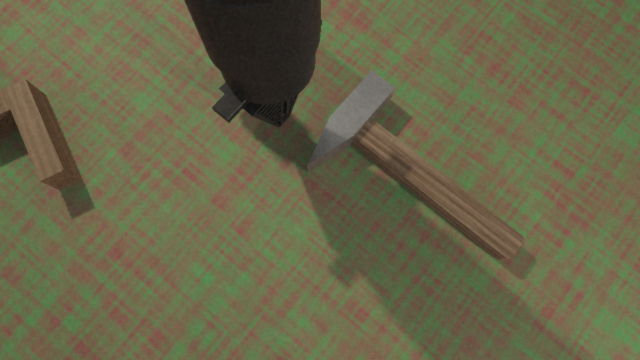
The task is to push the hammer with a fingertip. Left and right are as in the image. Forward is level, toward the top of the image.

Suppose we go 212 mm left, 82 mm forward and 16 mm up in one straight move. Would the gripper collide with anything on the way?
No.
